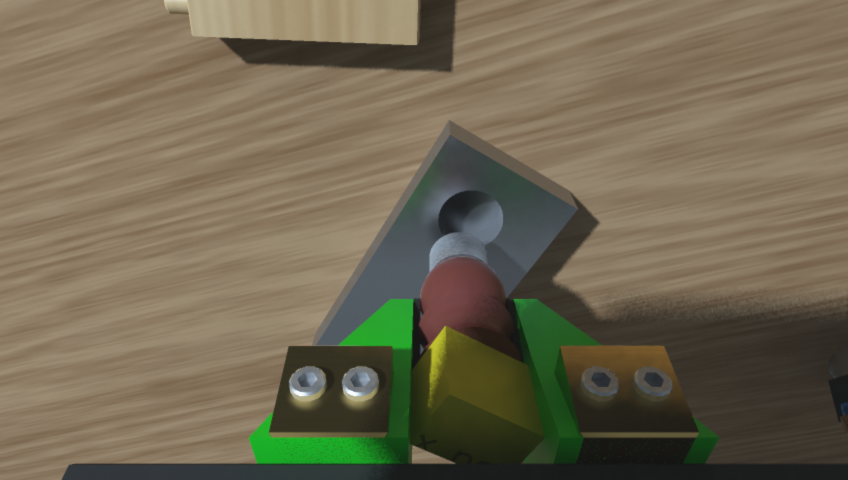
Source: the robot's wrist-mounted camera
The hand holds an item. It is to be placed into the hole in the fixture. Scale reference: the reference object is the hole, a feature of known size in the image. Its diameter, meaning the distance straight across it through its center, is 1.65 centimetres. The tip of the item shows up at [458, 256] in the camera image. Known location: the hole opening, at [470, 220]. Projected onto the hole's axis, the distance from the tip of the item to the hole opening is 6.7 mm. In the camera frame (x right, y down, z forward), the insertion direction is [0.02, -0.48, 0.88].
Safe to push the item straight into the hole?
Not yet. Shift the item 3.8 mm to the right and 6.5 mm nearer to the camera. Then slide it straight in.
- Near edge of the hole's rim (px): [468, 190]
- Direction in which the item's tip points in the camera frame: [0.00, -0.48, 0.88]
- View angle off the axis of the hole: 27°
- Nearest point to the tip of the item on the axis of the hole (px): [471, 232]
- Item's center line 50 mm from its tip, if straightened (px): [466, 400]
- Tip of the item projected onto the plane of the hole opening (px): [457, 243]
